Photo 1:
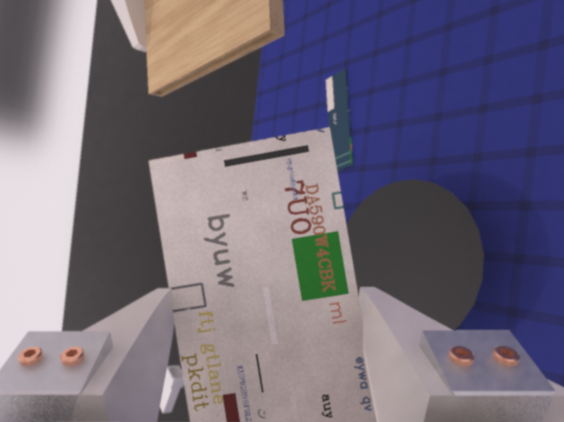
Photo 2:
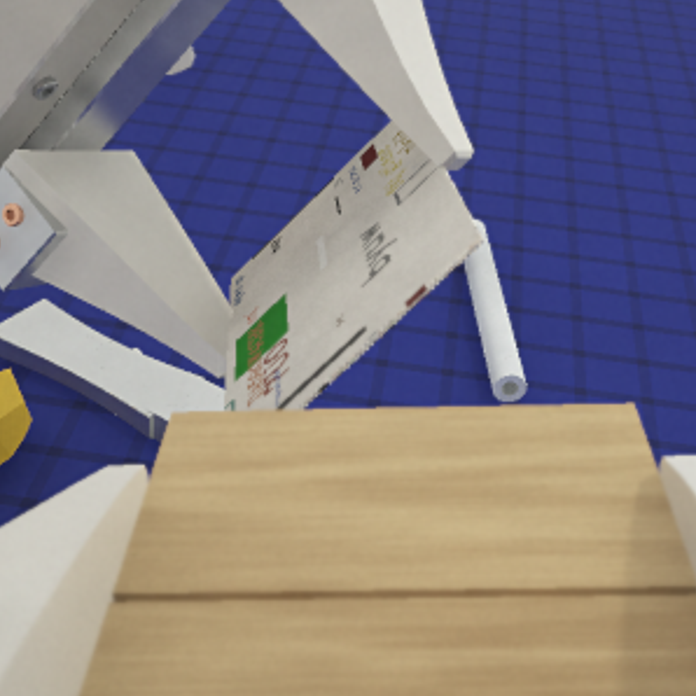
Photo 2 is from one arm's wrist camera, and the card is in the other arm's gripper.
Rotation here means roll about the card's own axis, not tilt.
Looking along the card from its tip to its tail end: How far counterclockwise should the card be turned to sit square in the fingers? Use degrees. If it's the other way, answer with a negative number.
3
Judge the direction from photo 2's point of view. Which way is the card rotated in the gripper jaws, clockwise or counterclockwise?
clockwise
